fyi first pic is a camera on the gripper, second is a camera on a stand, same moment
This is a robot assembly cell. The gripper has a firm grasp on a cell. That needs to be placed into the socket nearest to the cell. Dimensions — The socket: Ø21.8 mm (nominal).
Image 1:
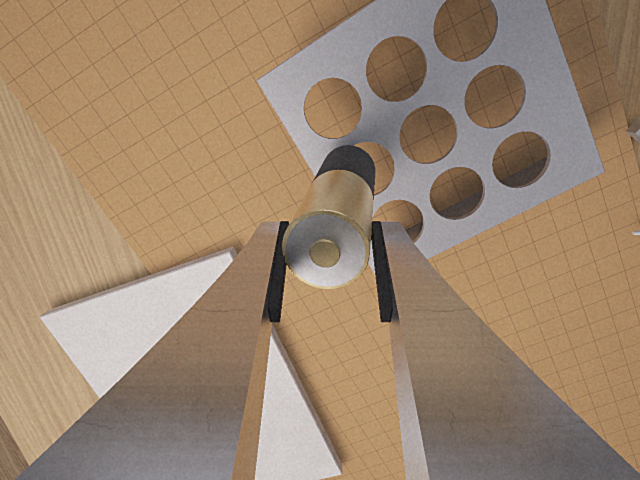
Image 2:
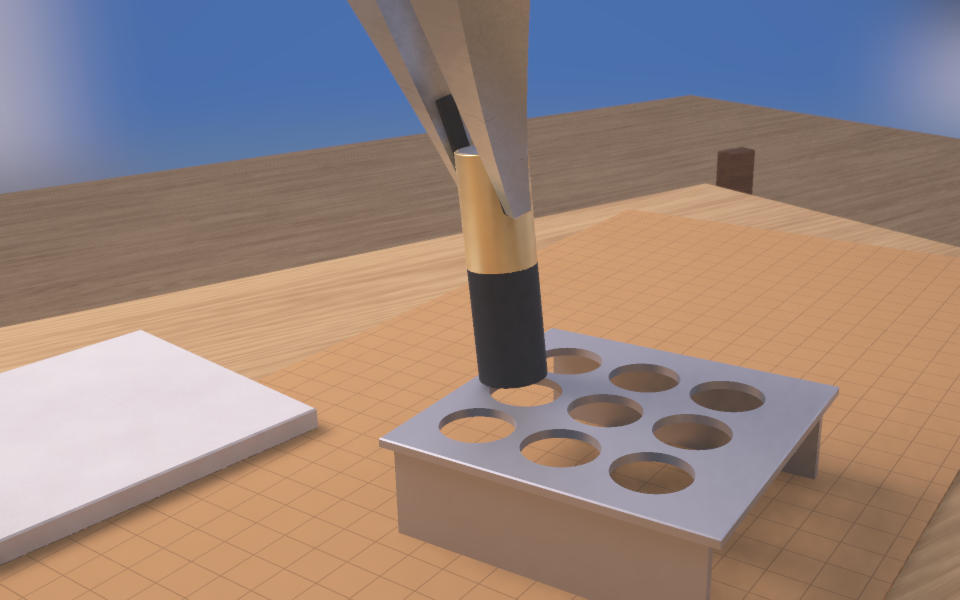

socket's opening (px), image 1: (366, 170)
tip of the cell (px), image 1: (348, 172)
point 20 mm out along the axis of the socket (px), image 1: (369, 182)
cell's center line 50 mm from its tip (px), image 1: (334, 220)
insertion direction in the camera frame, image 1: [0.04, -0.39, 0.92]
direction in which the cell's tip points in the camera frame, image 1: [0.12, -0.43, 0.89]
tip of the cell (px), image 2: (513, 376)
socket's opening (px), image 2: (525, 390)
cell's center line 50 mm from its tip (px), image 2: (497, 216)
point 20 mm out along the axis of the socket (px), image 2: (525, 328)
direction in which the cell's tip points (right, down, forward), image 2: [0.10, 0.95, 0.29]
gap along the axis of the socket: 2 mm
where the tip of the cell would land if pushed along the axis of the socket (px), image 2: (513, 382)
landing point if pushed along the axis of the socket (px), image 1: (348, 170)
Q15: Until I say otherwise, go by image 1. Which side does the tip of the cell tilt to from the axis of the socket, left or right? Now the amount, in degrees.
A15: right, 4.5°
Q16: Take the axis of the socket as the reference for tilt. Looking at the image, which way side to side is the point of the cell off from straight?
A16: Right
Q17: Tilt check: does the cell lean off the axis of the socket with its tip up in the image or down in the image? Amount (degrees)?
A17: up, 2.8°
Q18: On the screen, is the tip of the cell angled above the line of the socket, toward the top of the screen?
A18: Yes
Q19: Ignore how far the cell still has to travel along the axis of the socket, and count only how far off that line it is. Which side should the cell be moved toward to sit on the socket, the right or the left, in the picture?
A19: right
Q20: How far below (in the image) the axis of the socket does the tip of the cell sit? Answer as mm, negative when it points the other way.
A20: 0
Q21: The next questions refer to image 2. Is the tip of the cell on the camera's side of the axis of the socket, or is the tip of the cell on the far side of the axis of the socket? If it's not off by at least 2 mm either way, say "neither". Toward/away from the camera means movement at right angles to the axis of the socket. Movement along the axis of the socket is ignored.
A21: far side
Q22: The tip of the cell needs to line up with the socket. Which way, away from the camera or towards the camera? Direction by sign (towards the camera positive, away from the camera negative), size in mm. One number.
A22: 6
